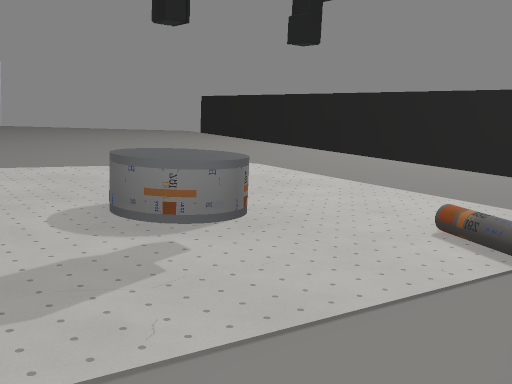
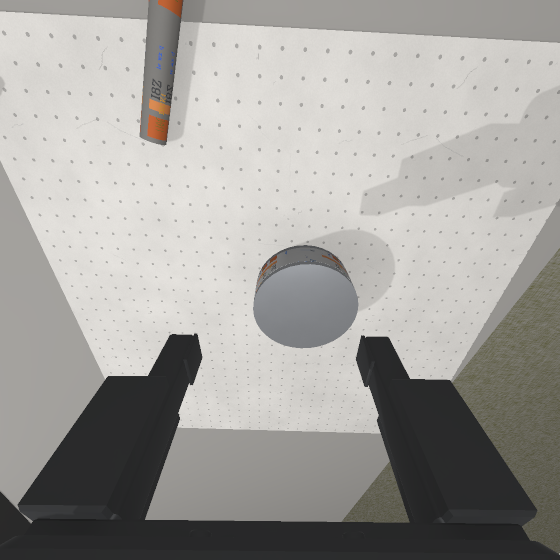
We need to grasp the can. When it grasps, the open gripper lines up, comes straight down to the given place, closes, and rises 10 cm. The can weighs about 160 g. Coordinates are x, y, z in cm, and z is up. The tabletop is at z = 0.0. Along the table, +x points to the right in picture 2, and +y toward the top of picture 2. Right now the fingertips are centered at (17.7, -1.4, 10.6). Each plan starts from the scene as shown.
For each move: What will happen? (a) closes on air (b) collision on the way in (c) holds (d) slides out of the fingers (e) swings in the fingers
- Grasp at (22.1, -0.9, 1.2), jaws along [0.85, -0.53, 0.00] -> d
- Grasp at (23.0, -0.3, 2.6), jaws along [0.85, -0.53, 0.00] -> a
